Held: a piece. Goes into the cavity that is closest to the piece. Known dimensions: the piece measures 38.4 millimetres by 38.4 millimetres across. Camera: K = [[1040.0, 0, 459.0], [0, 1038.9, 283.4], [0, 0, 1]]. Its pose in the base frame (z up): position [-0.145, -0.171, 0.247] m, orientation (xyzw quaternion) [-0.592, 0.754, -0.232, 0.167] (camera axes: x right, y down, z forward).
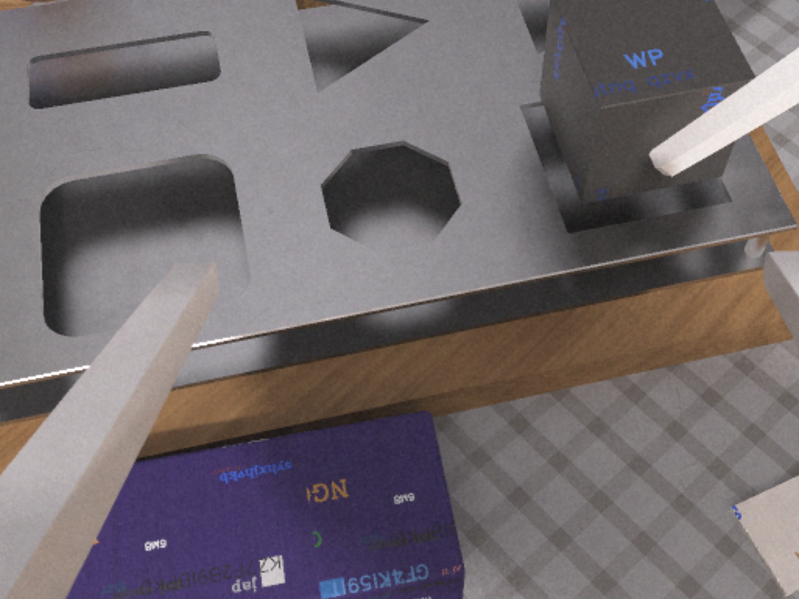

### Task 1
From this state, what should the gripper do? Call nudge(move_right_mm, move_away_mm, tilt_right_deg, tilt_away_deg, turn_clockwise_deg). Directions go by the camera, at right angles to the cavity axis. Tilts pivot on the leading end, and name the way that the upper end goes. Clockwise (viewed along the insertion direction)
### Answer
nudge(-0.4, -1.7, 0, 1, 0)

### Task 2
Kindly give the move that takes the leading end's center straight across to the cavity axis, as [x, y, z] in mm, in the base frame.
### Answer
[-1.3, 1.2, 0.0]

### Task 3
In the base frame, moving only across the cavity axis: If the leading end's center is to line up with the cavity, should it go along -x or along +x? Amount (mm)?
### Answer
-x, 1.3 mm

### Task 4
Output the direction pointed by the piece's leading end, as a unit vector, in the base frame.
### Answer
[0.01, -0.01, -1.00]

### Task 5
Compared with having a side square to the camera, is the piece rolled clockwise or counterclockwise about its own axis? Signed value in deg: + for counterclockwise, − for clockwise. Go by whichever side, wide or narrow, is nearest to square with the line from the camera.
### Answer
29

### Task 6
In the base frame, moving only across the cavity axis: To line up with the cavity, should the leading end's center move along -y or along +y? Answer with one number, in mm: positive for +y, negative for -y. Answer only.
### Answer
1.2

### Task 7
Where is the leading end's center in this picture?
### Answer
(628, 135)

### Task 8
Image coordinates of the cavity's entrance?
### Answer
(622, 152)

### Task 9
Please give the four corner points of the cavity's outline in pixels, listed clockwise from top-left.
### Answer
(519, 105), (672, 78), (732, 201), (567, 233)

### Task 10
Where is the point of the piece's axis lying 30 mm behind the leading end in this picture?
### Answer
(646, 54)

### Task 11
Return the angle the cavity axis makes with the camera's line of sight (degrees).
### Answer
42 deg

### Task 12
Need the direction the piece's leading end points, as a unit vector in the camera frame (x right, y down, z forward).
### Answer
[-0.01, 0.54, 0.84]

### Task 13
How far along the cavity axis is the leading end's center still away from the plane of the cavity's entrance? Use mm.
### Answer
5.0 mm

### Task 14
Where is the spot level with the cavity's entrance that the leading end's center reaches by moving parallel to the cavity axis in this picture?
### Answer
(625, 147)
